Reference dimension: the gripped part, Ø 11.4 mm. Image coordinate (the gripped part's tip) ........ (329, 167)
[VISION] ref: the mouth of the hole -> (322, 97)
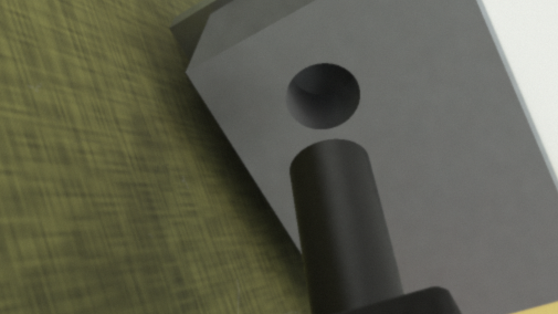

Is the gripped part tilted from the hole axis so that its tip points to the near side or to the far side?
near side
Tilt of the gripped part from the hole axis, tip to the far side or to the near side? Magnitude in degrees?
near side, 16 degrees
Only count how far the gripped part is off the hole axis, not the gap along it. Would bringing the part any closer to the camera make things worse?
Yes
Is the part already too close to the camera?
Yes
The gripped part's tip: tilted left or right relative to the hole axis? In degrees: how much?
left, 8 degrees
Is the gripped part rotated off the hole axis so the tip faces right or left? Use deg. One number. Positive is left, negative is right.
+8
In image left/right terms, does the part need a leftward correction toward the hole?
Yes
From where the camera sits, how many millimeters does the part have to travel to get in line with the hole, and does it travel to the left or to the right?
1.1 mm, to the left
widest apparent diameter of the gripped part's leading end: 81 px
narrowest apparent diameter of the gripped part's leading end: 52 px
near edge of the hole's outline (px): (322, 63)
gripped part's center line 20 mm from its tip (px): (352, 279)
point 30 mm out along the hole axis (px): (320, 185)
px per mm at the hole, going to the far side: 5.2
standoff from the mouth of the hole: 25.9 mm
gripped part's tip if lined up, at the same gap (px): (321, 171)
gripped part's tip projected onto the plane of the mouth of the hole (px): (328, 93)
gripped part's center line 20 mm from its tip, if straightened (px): (329, 248)
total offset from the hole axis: 1.2 mm
